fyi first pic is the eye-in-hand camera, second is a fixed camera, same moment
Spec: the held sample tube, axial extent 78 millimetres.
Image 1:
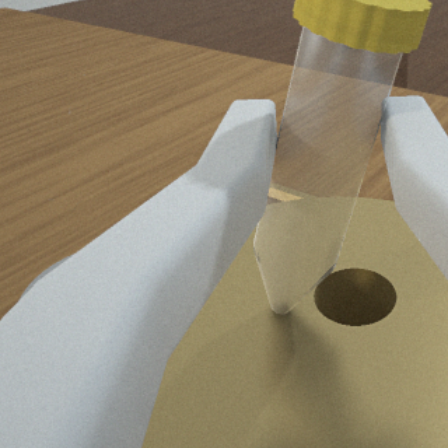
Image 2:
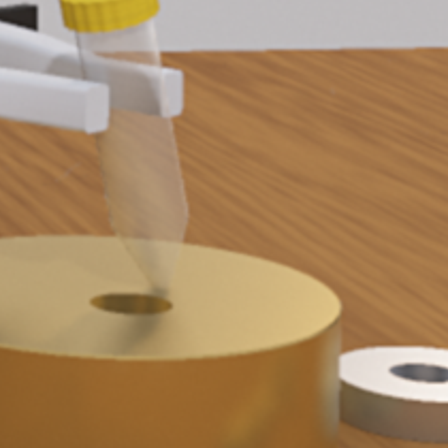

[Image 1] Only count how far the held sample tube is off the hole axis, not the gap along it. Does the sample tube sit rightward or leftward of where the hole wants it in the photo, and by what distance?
Leftward, 18 mm
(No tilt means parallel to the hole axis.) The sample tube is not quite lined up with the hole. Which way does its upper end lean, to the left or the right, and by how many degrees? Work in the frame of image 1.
To the right, 14°
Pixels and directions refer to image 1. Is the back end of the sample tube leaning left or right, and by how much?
Right, 14°
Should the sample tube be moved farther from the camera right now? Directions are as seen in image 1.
Yes
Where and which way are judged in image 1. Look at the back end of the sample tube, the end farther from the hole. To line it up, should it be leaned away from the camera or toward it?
Away
